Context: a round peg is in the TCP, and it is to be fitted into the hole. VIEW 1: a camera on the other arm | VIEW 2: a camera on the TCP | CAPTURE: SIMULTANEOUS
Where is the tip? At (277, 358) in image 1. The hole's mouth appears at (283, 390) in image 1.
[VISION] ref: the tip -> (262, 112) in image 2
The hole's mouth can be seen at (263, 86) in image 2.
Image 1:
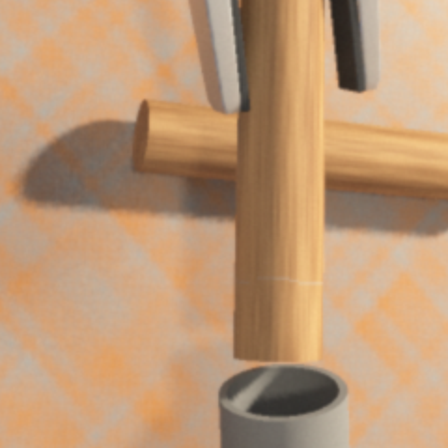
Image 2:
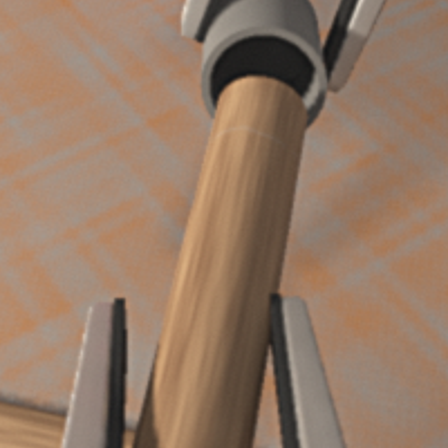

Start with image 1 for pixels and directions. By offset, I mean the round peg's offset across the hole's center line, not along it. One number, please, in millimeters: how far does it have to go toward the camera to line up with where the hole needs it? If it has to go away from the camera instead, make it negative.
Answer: +2.4 mm
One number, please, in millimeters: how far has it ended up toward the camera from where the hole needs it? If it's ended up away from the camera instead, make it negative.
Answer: -2.4 mm
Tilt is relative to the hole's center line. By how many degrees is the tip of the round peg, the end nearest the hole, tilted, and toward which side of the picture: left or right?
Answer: 3° to the left
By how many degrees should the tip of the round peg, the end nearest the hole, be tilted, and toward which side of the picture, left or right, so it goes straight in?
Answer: 3° to the right
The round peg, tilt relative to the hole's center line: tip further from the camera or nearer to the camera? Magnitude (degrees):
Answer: Nearer, 19°
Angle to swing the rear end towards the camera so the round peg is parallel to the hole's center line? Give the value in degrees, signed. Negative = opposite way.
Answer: 19
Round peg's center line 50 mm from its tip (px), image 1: (281, 33)
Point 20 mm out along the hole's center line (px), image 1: (278, 261)
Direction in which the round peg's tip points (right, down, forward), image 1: [-0.01, 0.98, -0.19]
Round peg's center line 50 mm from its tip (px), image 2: (204, 390)
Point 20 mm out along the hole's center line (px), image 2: (266, 144)
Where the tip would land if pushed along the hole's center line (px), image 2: (262, 100)
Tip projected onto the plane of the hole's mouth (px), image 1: (278, 384)
